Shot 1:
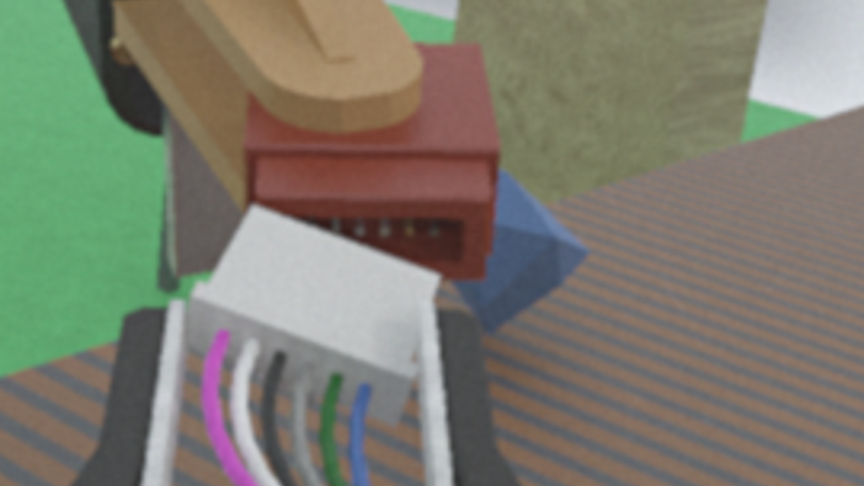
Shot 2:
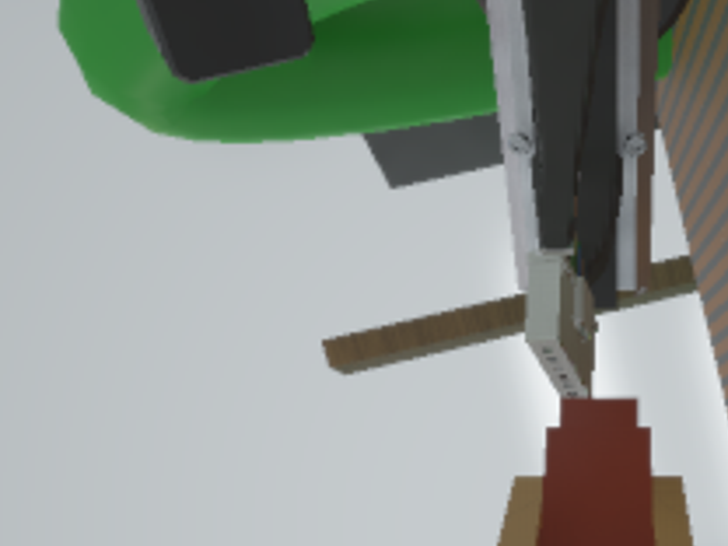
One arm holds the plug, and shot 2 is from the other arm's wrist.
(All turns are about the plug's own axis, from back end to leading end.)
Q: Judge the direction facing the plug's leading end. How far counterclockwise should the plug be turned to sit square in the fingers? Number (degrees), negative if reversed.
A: -14
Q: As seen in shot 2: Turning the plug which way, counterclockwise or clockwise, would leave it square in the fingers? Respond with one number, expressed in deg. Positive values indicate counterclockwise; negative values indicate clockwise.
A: -14
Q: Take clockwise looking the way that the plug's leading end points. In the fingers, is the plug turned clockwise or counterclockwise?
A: Clockwise
